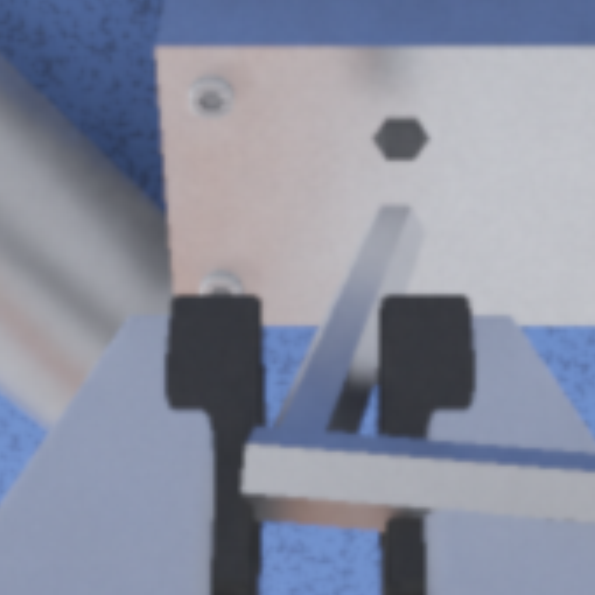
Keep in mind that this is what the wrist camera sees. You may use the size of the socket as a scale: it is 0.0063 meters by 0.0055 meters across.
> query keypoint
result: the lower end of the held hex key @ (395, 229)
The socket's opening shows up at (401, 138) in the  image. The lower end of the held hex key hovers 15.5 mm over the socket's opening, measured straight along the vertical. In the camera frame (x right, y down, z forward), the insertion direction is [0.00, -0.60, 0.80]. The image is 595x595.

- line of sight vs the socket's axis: 32 degrees
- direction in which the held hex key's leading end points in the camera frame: [0.14, -0.30, 0.94]
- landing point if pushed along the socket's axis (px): (391, 146)
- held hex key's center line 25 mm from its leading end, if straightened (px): (405, 394)

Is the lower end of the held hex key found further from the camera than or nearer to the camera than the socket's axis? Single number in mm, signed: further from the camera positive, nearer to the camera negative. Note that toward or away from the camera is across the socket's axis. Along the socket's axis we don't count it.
0.9

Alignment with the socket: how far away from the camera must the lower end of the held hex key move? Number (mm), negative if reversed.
-0.9

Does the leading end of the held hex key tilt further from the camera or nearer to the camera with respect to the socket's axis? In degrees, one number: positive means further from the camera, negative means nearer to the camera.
20

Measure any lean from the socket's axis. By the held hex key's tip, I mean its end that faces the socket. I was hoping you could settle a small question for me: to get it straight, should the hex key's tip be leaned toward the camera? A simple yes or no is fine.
Yes
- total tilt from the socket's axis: 21 degrees
